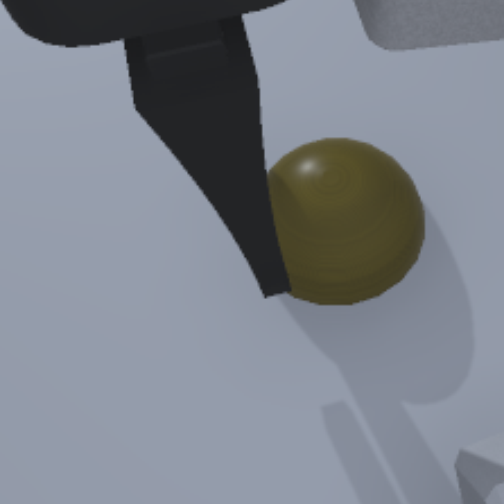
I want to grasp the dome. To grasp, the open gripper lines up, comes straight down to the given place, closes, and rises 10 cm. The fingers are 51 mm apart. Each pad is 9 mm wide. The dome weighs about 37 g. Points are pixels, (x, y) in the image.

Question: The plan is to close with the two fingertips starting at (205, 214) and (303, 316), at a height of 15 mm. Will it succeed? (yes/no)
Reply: no
